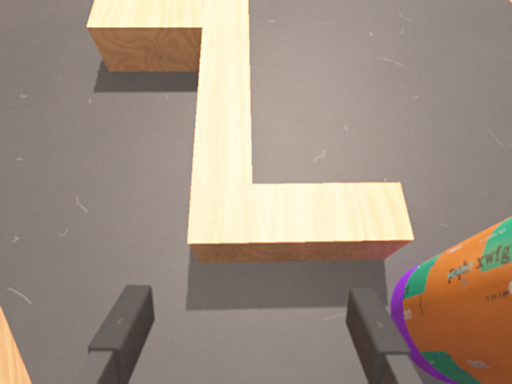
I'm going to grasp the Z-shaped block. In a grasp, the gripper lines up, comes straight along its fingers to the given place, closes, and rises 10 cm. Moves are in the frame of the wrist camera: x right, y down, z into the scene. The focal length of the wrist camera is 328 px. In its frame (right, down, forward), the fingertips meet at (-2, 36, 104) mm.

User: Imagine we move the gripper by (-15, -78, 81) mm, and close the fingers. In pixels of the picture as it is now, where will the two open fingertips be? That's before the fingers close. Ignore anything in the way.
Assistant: (171, 115) and (280, 117)

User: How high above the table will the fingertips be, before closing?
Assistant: 23 mm

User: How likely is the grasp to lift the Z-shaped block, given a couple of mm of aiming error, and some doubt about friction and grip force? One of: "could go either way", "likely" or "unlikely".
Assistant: likely

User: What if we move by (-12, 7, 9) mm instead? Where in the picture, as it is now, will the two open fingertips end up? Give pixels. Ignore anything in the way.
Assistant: (128, 315) and (305, 317)

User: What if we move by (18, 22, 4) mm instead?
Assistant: (213, 364) and (398, 366)

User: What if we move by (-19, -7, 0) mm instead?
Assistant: (92, 282) and (285, 285)

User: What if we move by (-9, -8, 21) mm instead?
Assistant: (148, 264) and (309, 266)

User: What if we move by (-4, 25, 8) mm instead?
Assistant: (148, 368) and (327, 370)

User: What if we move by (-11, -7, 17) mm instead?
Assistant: (137, 269) and (303, 271)
